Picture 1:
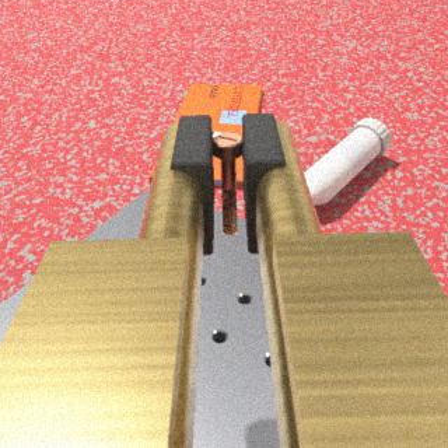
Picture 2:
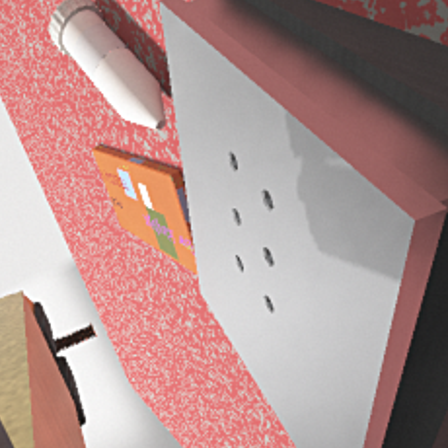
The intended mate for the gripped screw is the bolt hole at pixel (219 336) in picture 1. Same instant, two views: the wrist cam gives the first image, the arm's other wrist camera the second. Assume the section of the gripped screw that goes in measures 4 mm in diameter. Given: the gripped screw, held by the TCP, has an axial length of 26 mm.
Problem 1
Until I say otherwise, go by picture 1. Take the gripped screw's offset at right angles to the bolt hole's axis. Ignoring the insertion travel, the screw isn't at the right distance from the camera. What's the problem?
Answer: It's too close to the camera.
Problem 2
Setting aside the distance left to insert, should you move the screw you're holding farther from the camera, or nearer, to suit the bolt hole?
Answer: Farther
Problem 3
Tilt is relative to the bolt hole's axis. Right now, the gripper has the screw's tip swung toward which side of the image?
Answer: Right
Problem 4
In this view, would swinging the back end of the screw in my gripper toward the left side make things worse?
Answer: Yes
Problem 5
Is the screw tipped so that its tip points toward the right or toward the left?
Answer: Its tip points toward the right.
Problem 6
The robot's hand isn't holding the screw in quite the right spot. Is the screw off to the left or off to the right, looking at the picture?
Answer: It's off to the right.
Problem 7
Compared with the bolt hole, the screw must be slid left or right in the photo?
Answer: Left
